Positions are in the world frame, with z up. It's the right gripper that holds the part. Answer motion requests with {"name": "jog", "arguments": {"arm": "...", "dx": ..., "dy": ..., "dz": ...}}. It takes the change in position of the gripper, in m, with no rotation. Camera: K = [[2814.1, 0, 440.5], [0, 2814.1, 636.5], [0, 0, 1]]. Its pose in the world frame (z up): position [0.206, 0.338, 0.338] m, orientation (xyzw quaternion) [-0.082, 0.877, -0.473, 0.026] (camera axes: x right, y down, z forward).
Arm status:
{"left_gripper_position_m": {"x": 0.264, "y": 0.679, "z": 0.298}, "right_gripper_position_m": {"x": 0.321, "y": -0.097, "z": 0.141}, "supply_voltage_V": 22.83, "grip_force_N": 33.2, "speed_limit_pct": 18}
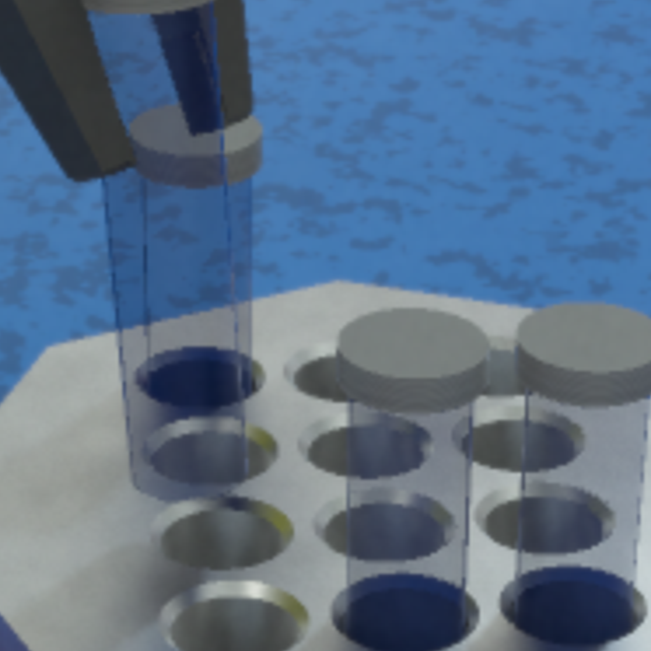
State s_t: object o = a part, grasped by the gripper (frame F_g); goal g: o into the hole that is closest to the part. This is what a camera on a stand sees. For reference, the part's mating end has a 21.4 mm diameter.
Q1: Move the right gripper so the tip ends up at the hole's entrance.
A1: {"name": "jog", "arguments": {"arm": "right", "dx": -0.005, "dy": -0.003, "dz": -0.013}}
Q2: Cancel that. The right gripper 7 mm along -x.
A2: {"name": "jog", "arguments": {"arm": "right", "dx": -0.007, "dy": 0.000, "dz": 0.000}}
